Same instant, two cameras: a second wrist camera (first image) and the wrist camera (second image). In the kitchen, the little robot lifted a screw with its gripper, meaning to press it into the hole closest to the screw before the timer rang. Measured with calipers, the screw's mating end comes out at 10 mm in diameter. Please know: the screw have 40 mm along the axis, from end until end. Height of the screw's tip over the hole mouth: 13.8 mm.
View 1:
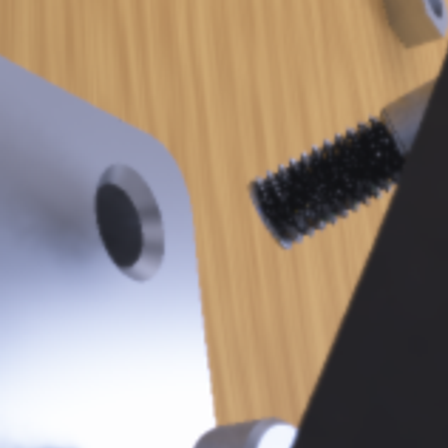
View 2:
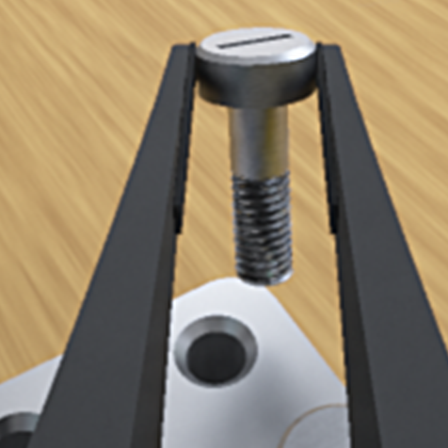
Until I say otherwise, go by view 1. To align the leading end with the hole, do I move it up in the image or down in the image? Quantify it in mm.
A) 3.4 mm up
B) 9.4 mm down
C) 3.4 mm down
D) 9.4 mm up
A

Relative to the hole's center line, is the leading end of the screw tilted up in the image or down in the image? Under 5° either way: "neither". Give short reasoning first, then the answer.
Leading end at [267, 216]
20 mm back along its center line: [408, 138]
If it were straight, that would be at [415, 177]
The difference has a component of 40.4 px up in the image
At about 8.35 px/mm, that's 40.4 / 8.35 = 4.8 mm
Its rear end leans asin(4.8 / 20) = 14° that way, so its leading end points down in the image
Final answer: Down

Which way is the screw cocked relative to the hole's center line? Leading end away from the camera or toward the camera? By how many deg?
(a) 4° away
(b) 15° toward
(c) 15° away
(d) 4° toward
b

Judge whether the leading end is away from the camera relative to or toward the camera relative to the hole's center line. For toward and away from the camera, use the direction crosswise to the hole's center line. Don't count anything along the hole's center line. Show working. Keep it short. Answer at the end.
View 1: leading end at [267, 216], hole at [131, 222]
View 2: leading end at [264, 272], hole at [215, 350]
Let g be the gap along the axis, d the offset away from view 1's camera, and s the offset downward in view 1
s ≈ 3.4 mm
In view 1 it looks 16.5 mm out along the axis: 0.84 g + 0.54 d - 0.01 s = 16.5
In view 2 it looks 8.7 mm across the axis (right is positive): 0.67 d + 0.74 s = 8.7
Solving: g = 13.7 mm, d = 9.2 mm
Final answer: Away

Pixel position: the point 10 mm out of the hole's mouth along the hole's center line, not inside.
[199, 204]

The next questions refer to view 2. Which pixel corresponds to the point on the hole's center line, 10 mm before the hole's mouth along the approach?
[214, 312]

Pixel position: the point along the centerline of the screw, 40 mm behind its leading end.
[255, 43]

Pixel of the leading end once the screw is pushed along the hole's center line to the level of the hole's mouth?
[263, 325]

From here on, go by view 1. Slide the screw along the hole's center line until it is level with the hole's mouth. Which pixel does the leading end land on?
[175, 239]
